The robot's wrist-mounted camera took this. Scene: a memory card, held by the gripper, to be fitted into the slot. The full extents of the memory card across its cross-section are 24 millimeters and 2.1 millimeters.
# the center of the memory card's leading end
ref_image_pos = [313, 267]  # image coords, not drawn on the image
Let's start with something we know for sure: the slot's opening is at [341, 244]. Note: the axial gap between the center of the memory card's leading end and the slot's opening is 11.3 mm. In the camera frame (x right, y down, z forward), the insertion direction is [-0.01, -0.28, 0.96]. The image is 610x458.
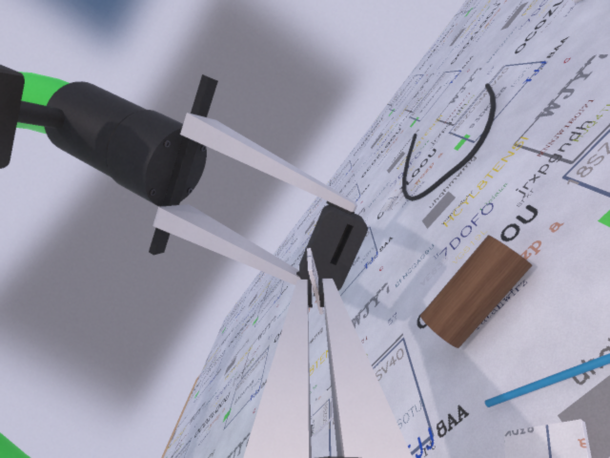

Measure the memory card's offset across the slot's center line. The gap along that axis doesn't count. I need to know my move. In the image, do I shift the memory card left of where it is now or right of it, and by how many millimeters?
Right of it, 18.0 mm

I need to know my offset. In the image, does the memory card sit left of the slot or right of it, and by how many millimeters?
Left of it, 18.0 mm

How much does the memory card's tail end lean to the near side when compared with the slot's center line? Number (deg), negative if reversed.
0

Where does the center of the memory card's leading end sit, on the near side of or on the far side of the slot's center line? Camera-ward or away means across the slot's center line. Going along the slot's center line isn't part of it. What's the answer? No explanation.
Far side

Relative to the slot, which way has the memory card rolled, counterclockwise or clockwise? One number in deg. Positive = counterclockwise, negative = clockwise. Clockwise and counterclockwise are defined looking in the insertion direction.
35

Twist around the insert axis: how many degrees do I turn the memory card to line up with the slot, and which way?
35°, clockwise

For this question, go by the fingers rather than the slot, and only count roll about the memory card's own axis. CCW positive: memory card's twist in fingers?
+11°

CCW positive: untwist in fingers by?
-11°
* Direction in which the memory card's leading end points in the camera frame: [-0.01, -0.28, 0.96]
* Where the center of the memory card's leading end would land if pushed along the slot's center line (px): [313, 260]
